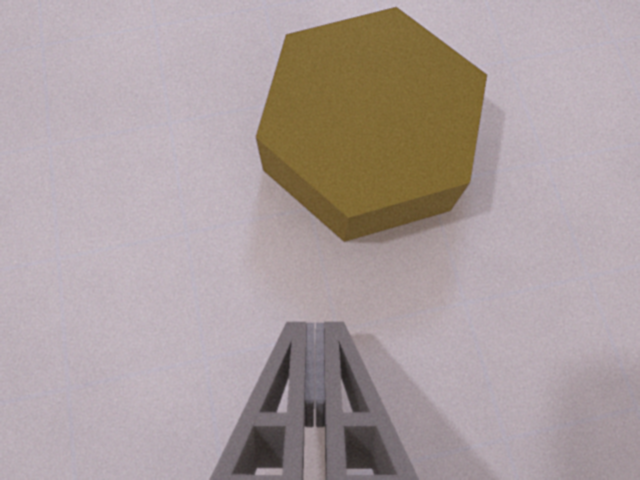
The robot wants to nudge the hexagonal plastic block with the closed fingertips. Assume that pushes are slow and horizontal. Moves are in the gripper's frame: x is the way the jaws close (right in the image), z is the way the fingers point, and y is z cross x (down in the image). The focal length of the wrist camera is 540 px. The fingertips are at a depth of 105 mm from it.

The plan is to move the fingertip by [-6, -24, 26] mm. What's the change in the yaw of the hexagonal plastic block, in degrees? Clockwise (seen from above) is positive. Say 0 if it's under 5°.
15
